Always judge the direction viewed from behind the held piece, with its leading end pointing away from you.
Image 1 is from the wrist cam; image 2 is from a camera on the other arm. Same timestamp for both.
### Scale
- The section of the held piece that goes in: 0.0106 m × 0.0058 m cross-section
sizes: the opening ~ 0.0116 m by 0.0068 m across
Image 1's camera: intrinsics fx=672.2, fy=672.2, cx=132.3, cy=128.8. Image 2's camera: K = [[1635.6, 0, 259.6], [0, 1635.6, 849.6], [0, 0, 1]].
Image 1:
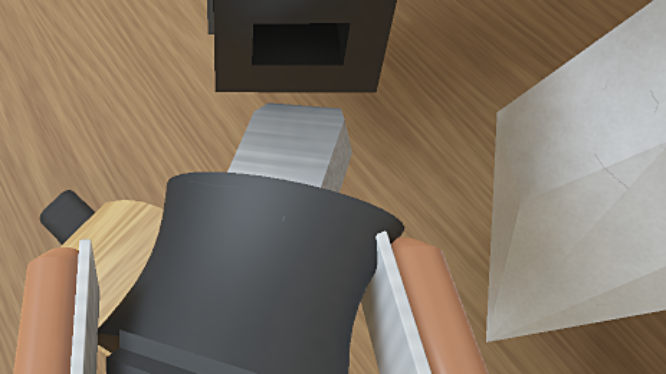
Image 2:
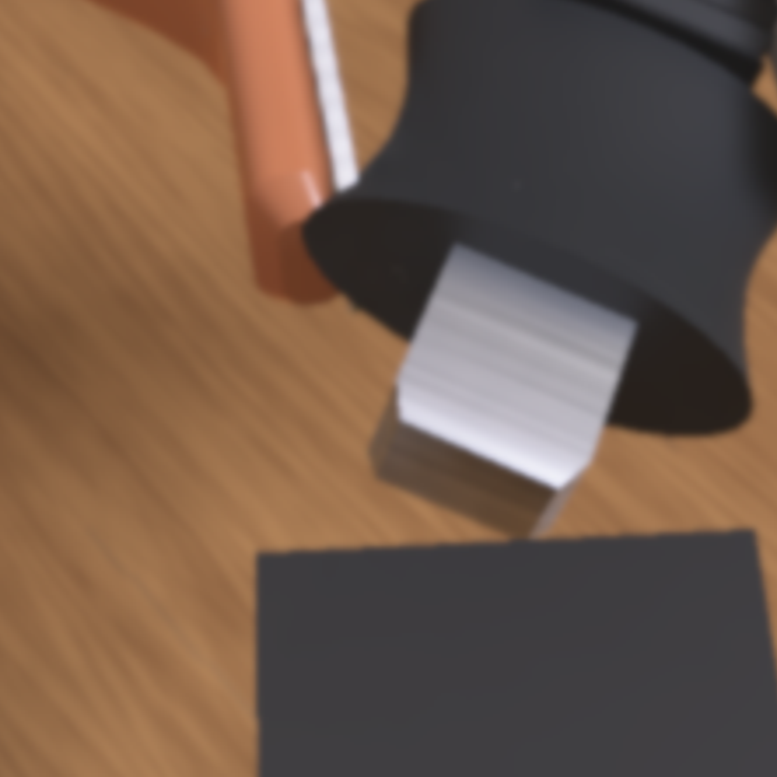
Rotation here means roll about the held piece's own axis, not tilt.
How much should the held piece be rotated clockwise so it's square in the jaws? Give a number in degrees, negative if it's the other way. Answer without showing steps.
21

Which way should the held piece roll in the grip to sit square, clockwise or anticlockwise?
clockwise

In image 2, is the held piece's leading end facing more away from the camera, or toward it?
toward
